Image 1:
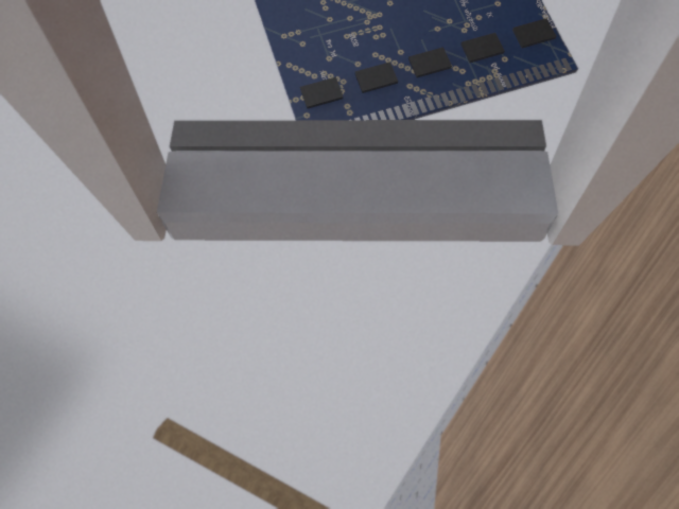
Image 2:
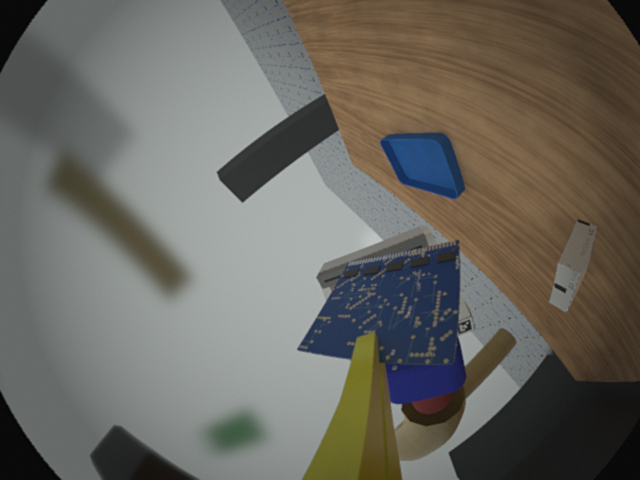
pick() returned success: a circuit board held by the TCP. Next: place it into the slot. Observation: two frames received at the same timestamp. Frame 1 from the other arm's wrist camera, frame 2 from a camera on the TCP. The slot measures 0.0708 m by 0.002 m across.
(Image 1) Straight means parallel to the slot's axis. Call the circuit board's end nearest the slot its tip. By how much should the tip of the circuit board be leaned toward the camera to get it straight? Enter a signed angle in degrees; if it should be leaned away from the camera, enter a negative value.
11°

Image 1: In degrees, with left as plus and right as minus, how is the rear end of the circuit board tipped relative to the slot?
+18°

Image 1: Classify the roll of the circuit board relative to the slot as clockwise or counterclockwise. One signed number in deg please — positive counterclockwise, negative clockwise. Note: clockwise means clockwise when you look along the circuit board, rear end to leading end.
0

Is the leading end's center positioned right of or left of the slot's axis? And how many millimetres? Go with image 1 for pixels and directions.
right, 21 mm

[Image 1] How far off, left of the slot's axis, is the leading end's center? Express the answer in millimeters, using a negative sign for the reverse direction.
-21

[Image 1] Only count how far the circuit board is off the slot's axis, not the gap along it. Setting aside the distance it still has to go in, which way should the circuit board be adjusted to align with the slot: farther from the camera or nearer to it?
Nearer

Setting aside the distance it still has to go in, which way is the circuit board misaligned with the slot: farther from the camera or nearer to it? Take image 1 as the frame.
Farther

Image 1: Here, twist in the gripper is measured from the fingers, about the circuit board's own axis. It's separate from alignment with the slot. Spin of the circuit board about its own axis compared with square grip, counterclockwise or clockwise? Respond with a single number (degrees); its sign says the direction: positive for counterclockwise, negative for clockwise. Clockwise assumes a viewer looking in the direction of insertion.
-1
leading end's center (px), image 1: (445, 109)
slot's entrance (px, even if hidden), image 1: (356, 135)
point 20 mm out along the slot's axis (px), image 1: (357, 68)
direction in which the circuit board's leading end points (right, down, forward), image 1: [0.31, 0.90, -0.32]
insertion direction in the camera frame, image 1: [-0.02, 0.88, -0.47]
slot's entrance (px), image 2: (371, 265)
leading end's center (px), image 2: (399, 253)
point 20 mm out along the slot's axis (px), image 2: (369, 281)
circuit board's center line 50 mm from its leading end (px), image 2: (373, 326)
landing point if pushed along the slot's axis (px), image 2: (397, 244)
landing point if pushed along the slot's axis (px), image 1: (448, 154)
